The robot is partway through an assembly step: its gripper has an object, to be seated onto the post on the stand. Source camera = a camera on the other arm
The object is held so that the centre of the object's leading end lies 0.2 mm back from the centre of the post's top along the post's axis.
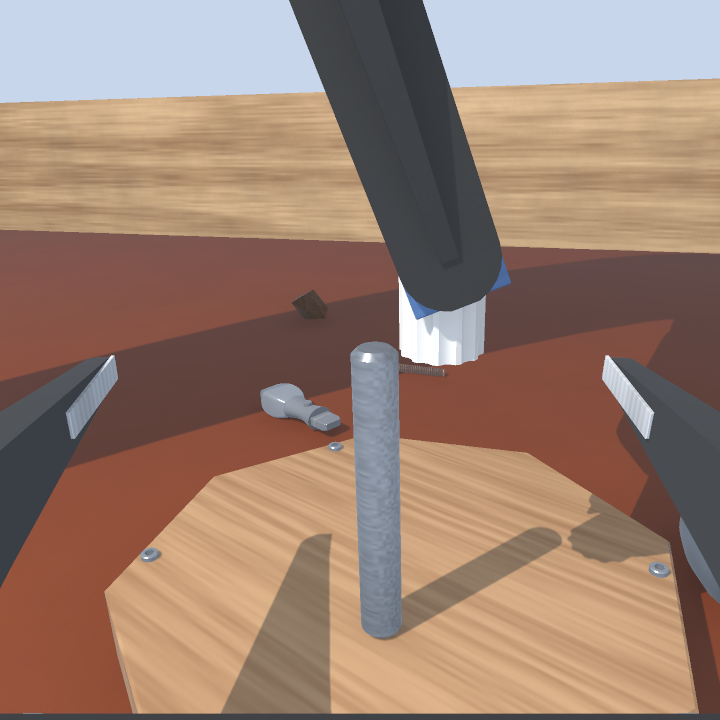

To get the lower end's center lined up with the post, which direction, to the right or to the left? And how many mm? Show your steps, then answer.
Lower end at [441, 350], post at [374, 347]
Gap along the axis ≈ 0.2 mm
Pushed straight on, it lands at [441, 351]
Its miss has a component of 67.0 px to the right
Scale that way ≈ 5.59 px/mm
Offset = 67.0 / 5.59 = 12.0 mm
So: 12.0 mm left
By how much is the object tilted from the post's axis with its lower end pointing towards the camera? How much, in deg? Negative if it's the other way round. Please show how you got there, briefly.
Lower end at [441, 350]
10 mm back along its center line: [441, 295]
If it were straight, that would be at [441, 295]
The difference has a component of 0.0 px nearer to the camera
At about 1.64 px/mm, that's 0.0 / 1.64 = 0.0 mm
Its rear end leans asin(0.0 / 10) = 0° that way
So: 0
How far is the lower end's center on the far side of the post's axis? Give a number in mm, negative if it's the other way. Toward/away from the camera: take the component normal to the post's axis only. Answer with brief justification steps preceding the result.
Lower end at [441, 350], post at [374, 347]
Gap along the axis ≈ 0.2 mm
Pushed straight on, it lands at [441, 351]
Its miss has a component of 4.3 px nearer to the camera
Scale that way ≈ 1.95 px/mm
Offset = 4.3 / 1.95 = 2.2 mm
So: -2.2
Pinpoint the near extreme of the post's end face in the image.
[373, 353]
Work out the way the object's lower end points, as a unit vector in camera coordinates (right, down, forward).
[0.03, 0.93, 0.36]
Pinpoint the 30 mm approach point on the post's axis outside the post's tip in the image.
[369, 177]
